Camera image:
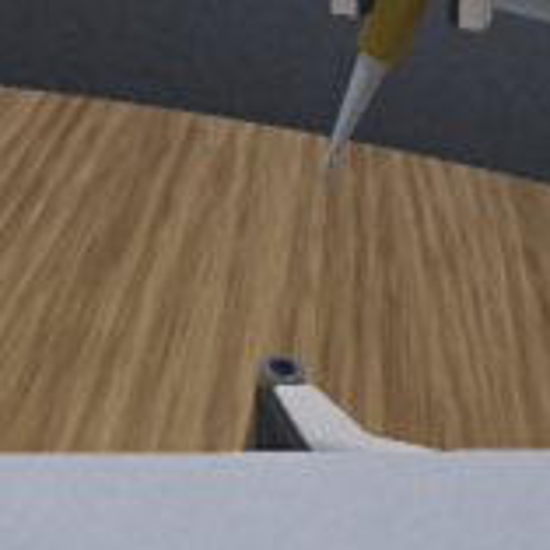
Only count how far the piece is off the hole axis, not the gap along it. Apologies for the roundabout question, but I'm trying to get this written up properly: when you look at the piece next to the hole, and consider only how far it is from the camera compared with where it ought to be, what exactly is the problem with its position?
It's too close to the camera

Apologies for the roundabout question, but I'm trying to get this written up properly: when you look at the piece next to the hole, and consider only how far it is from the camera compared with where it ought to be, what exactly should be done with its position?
Move it farther from the camera

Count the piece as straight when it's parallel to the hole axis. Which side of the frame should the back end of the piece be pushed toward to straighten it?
Left

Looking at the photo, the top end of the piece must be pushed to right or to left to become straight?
left
